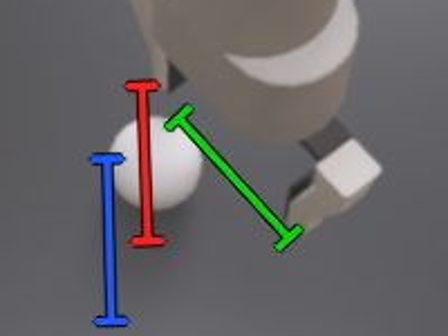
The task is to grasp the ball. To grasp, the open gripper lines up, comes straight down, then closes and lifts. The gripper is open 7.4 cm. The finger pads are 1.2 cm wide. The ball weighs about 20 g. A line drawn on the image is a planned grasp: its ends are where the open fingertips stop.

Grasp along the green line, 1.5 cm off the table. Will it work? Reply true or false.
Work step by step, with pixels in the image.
Open fingertips: (178, 117) and (288, 238)
Way in: clear.
The fingers overlap it by 1.4 cm from their tips.
They only catch its edge, so the first finger pushes it aside.
Answer: false
